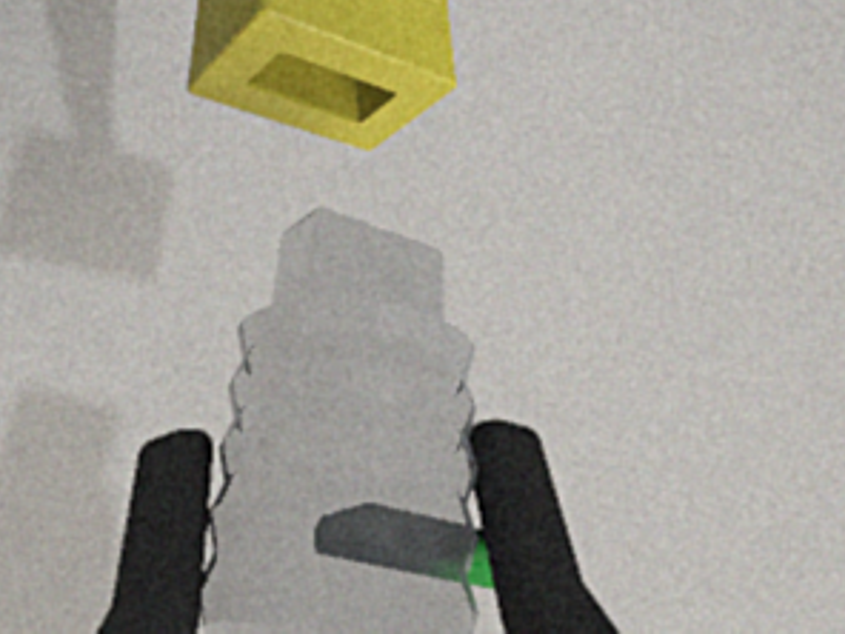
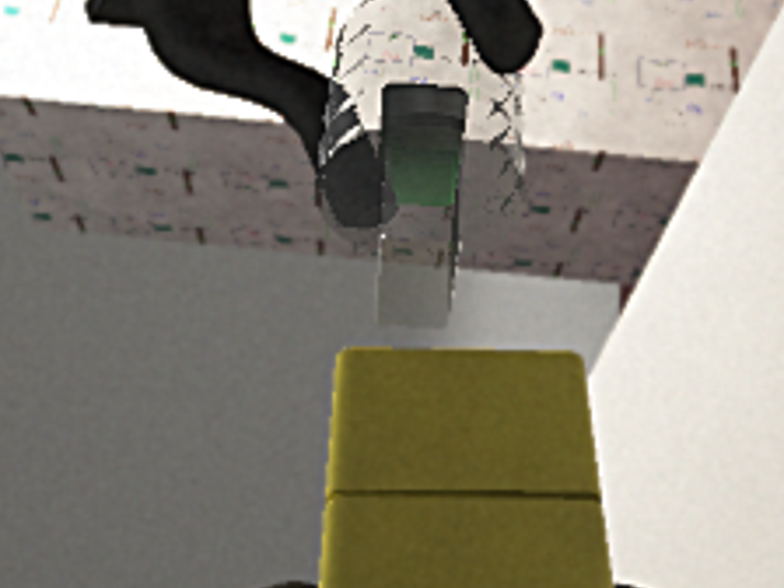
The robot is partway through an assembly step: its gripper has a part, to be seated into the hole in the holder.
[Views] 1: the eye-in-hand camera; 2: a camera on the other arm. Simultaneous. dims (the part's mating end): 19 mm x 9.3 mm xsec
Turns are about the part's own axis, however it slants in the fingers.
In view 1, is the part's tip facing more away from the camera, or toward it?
away
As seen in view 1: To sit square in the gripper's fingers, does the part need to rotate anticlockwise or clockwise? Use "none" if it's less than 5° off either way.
anticlockwise
